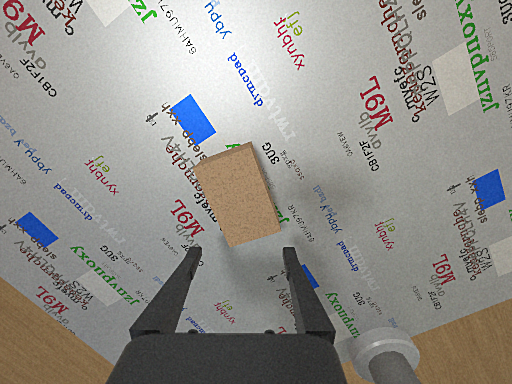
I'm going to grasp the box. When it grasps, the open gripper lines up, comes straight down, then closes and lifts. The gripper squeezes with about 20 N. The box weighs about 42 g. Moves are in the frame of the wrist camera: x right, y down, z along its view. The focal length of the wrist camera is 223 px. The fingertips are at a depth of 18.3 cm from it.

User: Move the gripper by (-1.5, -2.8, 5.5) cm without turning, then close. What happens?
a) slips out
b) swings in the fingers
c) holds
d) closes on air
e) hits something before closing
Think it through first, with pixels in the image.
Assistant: Open fingertips: (200, 210) and (262, 211)
Their height above the table: 0.8 cm
Way in: a finger hits the box at (273, 227).
Answer: e
